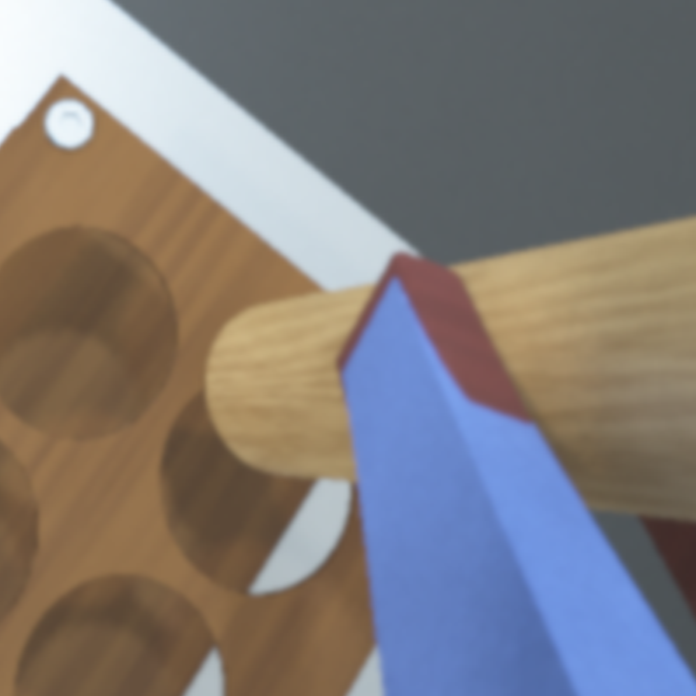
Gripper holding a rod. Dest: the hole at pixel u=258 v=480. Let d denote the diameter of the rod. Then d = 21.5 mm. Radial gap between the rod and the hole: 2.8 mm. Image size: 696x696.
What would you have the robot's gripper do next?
Swing the rod's back end 3.8° toward the bottom of the picture and 3.2° to the near side, pivoting on its tip. Move the rod 12 mm toward the bottom of the picture. Then push it straight in.
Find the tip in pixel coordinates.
[281, 387]
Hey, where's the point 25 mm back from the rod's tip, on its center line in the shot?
[366, 383]
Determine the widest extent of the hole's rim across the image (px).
224
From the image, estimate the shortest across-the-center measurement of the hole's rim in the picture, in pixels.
196
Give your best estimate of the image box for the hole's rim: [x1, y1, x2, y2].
[158, 371, 355, 595]
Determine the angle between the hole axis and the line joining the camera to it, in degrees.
19.0
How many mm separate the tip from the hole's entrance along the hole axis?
2 mm
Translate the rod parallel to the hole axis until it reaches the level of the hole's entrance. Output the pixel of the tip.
[277, 386]
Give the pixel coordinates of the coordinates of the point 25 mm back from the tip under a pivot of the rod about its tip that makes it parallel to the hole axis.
[354, 395]
